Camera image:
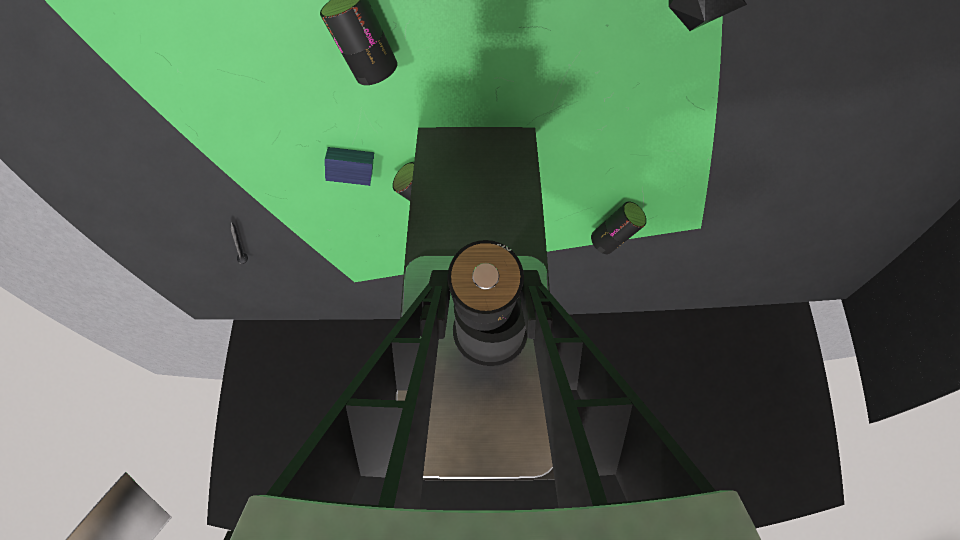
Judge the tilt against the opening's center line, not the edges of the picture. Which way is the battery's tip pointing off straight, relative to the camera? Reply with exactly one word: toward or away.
away

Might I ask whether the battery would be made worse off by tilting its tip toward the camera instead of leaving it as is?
No

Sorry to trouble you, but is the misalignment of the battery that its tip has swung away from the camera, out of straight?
Yes

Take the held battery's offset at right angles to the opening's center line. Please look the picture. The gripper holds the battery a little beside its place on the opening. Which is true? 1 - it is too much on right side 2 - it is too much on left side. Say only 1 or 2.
2

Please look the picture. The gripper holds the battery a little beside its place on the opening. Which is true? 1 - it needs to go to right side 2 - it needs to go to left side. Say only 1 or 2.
1
